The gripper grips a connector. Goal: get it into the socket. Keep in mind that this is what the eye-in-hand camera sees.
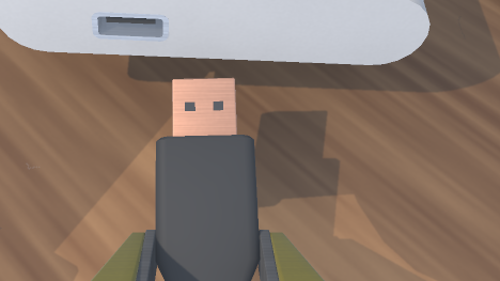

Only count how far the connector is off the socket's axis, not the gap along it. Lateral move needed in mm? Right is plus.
-14.8 mm
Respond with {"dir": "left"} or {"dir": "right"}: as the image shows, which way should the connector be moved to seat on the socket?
{"dir": "left"}
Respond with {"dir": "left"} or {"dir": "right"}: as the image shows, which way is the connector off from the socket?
{"dir": "right"}
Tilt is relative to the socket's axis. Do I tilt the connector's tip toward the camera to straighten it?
No.
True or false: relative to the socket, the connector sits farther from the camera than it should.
True
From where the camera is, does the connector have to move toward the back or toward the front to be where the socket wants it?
front
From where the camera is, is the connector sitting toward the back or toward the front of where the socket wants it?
back
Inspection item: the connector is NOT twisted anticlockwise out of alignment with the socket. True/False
False
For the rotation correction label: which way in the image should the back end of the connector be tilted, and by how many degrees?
Left, 3°
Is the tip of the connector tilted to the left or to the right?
The tip is tilted to the left.
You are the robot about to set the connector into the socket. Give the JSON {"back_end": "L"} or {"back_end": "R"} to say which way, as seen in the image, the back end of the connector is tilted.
{"back_end": "R"}
